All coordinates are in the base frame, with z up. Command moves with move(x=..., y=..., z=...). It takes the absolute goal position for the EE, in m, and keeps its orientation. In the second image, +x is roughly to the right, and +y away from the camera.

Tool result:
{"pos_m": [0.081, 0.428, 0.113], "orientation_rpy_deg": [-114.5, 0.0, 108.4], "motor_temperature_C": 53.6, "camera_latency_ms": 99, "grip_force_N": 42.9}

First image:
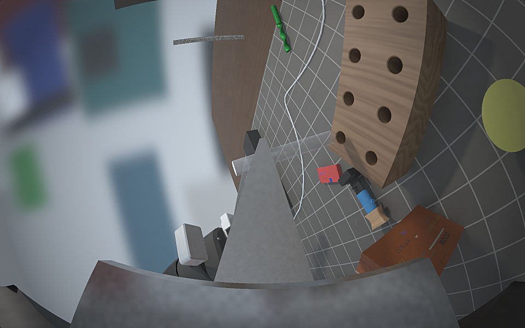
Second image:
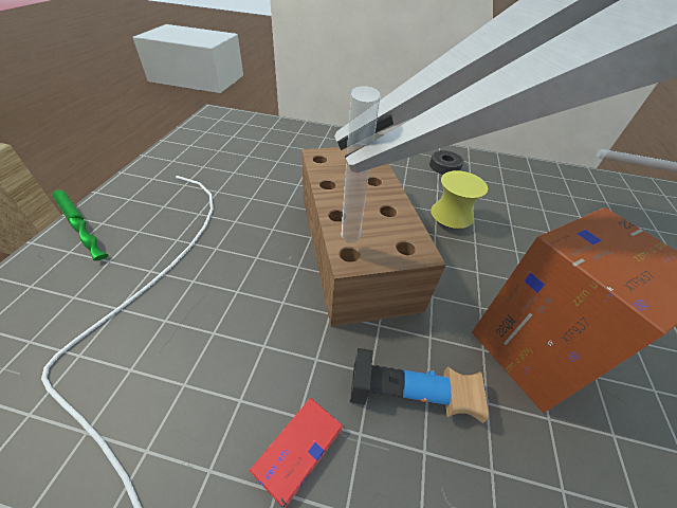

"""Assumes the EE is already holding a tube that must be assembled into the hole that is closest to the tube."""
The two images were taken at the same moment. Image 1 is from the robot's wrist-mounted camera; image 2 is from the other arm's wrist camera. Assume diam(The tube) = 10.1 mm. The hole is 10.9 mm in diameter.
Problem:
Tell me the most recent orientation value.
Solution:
[-114.5, 0.0, 108.4]

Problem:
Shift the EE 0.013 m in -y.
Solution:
move(x=0.081, y=0.415, z=0.113)
